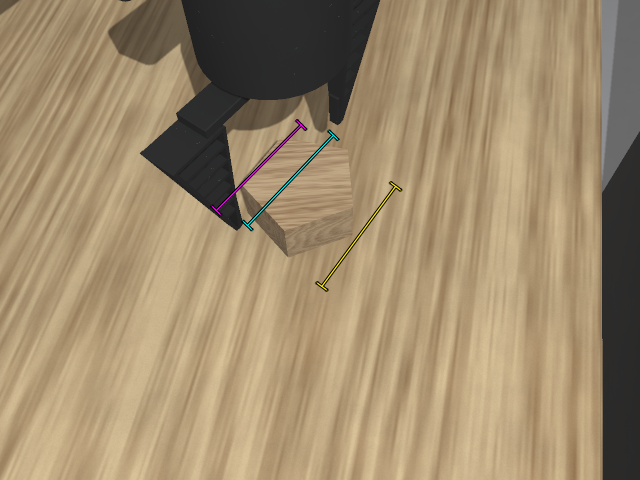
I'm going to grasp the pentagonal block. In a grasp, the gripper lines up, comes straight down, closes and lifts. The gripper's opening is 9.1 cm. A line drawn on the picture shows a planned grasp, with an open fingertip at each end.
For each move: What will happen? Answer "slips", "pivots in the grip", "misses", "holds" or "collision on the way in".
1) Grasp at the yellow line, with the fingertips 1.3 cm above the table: misses
